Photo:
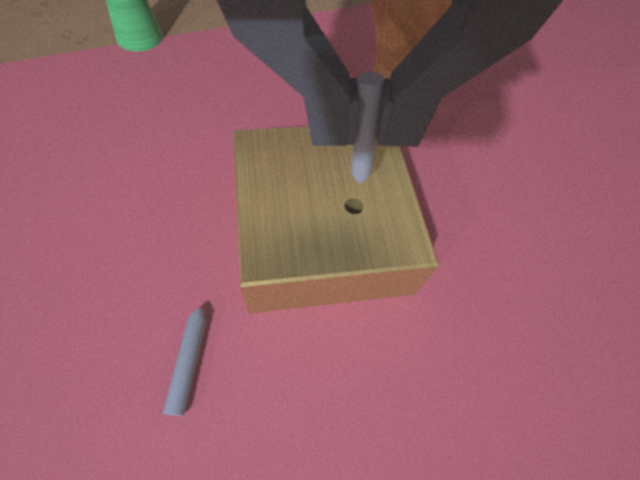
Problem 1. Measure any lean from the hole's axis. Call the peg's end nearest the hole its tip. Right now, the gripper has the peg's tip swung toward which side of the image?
Right
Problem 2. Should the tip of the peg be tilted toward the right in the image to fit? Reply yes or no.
no
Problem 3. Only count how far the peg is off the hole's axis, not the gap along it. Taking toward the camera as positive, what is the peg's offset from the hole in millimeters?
-1 mm
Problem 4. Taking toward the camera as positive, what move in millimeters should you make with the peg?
1 mm
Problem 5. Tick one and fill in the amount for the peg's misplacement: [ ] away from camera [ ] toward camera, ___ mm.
Away from camera, 1 mm
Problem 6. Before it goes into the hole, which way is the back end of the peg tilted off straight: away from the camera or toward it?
The back end is tilted 6.5° away from the camera.
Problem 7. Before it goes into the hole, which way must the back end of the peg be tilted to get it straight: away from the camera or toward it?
The back end must be tilted 6.5° toward the camera.
